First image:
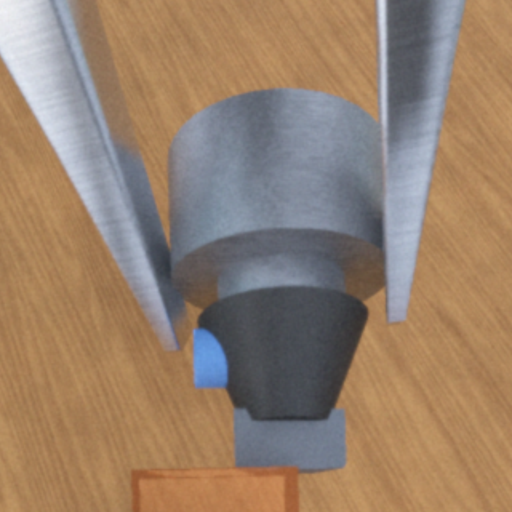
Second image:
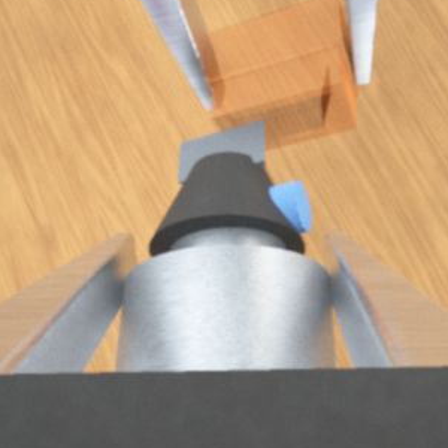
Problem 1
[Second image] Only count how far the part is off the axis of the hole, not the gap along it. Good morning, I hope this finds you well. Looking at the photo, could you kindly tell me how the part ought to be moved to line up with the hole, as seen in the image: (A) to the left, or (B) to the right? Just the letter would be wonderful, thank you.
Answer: B
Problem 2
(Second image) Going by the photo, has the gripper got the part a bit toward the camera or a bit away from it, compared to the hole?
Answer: A bit away from the camera, 8 mm.
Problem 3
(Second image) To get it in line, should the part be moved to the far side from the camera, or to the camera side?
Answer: To the camera side, 8 mm.
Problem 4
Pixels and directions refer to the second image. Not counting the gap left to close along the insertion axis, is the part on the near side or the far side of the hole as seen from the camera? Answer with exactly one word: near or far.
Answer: far
